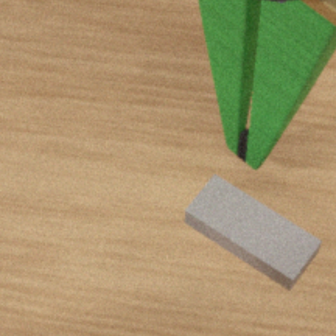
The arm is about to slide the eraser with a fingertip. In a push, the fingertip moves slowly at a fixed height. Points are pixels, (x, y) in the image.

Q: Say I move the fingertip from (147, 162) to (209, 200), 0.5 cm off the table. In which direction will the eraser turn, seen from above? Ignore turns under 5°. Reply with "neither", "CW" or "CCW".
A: neither
